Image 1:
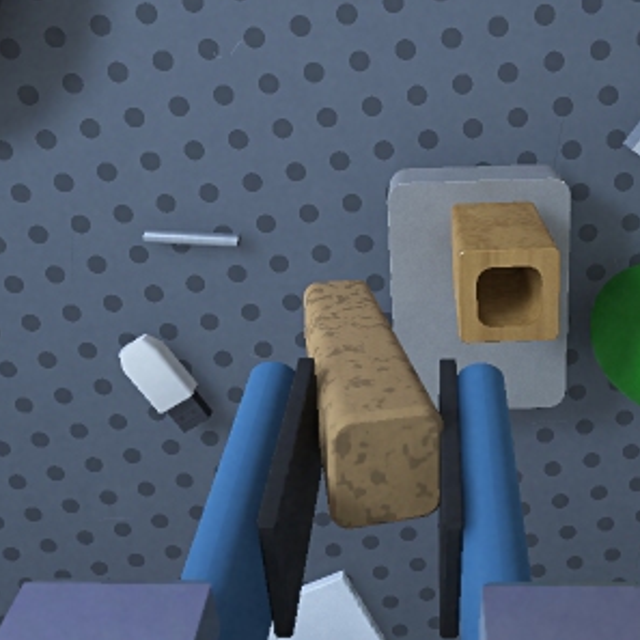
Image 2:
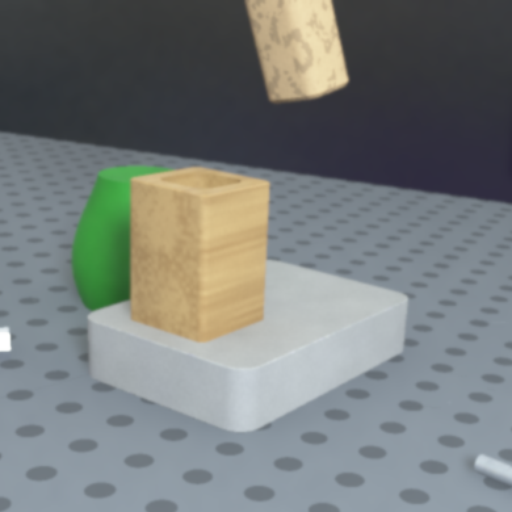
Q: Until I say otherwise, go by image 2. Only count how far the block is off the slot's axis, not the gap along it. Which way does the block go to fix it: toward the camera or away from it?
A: Away from the camera, 36 mm.
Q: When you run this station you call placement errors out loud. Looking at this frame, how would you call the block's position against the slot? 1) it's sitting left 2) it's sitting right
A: 2
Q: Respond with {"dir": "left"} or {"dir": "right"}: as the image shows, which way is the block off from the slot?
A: {"dir": "right"}
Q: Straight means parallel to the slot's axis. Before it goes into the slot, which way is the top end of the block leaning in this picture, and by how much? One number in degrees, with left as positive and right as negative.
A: 17°
